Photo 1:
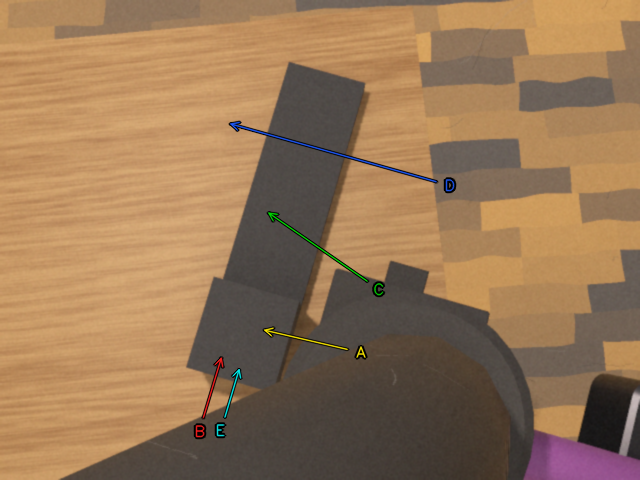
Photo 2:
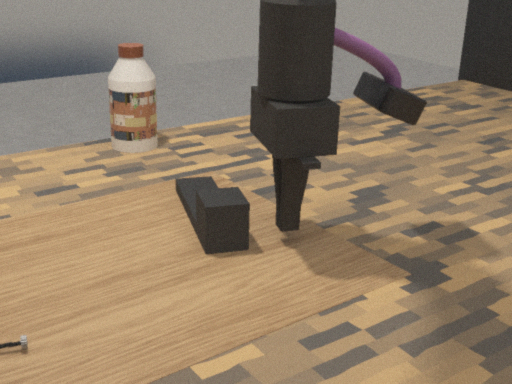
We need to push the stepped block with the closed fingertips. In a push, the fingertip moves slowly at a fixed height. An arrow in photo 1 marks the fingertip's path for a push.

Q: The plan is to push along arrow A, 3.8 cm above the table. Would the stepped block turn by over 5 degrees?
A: Yes.
